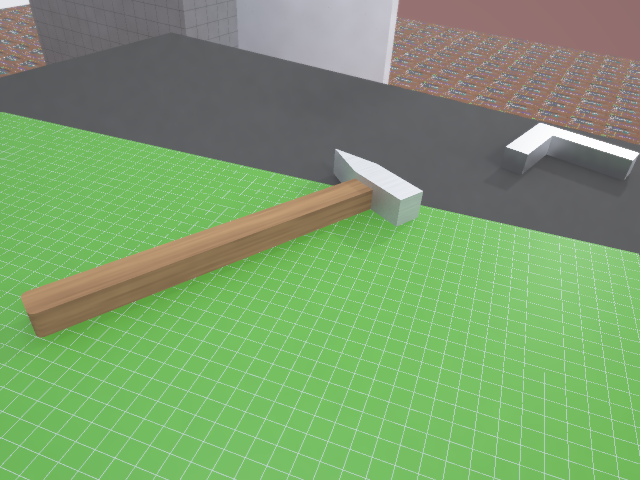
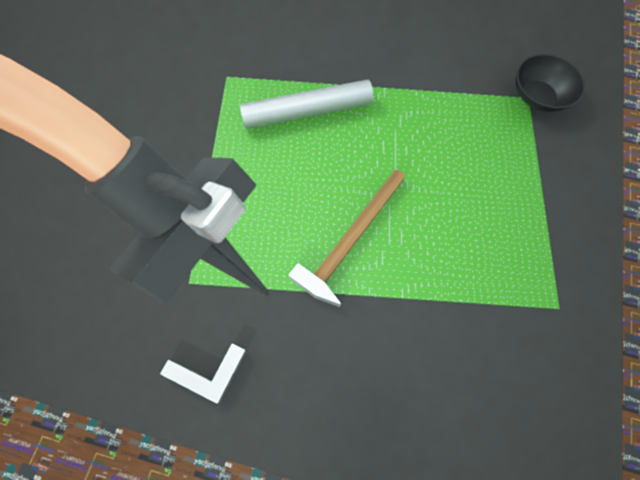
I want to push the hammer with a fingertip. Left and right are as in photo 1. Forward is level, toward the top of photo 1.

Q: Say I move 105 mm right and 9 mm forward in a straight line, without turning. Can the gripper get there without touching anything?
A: Yes
